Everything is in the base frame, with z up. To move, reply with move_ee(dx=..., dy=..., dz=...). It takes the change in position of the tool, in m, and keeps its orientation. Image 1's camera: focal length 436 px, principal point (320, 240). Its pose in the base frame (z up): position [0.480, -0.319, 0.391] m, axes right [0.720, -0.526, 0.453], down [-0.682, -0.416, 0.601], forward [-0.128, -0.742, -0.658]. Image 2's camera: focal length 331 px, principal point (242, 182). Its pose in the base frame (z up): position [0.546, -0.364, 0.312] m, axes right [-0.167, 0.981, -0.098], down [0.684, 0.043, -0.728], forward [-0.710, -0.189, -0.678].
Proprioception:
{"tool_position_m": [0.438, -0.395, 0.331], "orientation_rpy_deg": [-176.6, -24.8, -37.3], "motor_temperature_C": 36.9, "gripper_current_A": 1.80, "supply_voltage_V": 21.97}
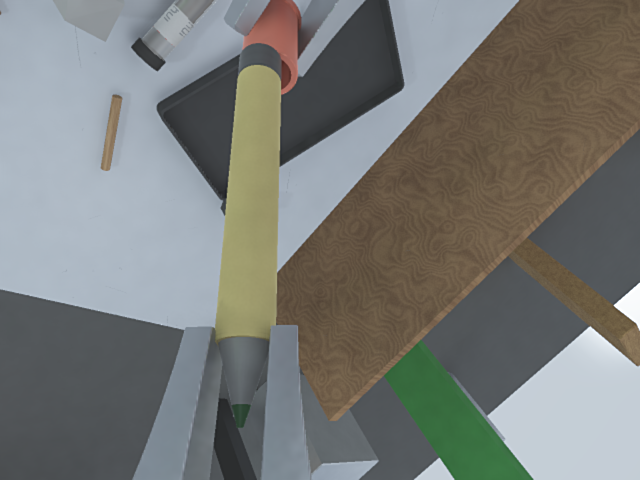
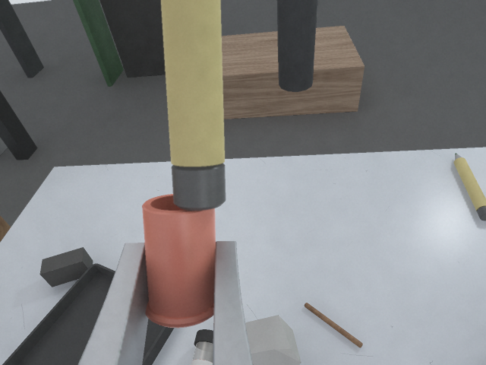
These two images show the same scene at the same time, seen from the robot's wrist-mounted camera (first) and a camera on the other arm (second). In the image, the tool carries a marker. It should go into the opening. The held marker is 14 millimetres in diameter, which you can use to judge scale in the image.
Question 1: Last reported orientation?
[-176.6, -24.8, -37.3]
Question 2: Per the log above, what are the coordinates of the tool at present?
[0.438, -0.395, 0.331]
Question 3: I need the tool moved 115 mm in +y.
move_ee(dx=0.000, dy=0.115, dz=0.000)
